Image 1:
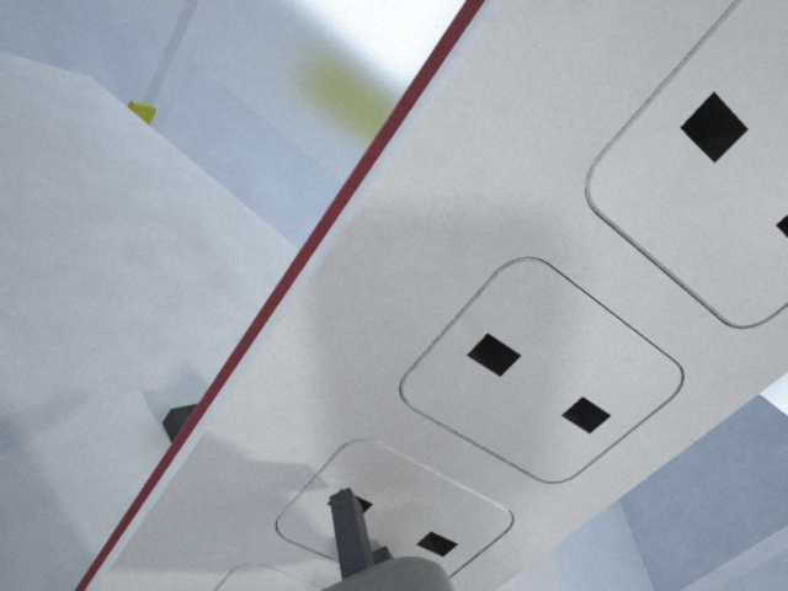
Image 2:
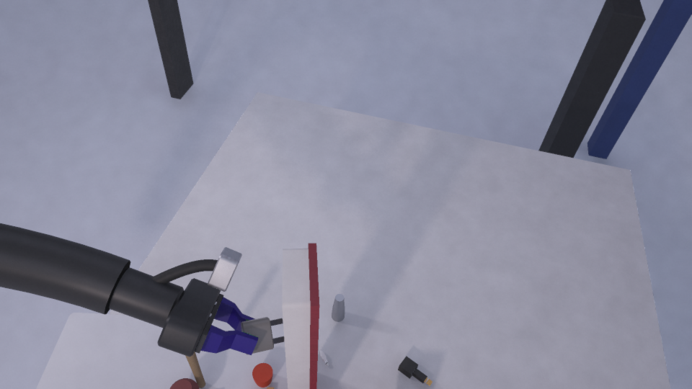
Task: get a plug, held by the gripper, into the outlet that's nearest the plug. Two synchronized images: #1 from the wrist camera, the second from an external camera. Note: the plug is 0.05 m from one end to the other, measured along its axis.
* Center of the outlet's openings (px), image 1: [395, 525]
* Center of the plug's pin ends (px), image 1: [364, 529]
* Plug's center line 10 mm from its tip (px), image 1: [376, 582]
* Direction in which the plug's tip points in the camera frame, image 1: [-0.27, -0.47, 0.84]
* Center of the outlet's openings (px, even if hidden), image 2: [285, 333]
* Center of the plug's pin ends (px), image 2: [283, 329]
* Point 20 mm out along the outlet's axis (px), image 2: [269, 334]
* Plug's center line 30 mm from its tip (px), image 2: [259, 334]
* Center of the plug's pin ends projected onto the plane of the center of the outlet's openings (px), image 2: [285, 329]
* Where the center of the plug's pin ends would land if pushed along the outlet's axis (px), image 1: [365, 518]
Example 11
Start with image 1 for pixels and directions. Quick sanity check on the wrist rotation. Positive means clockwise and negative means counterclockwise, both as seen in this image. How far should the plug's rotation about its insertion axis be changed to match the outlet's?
-36°
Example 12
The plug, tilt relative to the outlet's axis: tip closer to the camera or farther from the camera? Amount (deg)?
Closer, 4 deg
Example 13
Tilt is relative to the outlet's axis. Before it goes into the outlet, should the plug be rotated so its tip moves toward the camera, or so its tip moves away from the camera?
It should be rotated so its tip moves away from the camera.
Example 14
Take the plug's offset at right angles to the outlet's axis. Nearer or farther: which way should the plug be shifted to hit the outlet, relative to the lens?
Farther
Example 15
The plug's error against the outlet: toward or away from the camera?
Toward
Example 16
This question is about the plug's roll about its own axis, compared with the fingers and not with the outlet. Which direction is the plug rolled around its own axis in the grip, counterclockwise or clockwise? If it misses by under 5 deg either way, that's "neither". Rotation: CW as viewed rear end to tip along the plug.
Counterclockwise
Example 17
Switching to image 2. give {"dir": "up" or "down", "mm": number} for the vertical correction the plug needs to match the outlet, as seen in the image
{"dir": "down", "mm": 4.6}
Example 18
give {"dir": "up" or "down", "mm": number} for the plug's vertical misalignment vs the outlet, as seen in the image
{"dir": "up", "mm": 4.6}
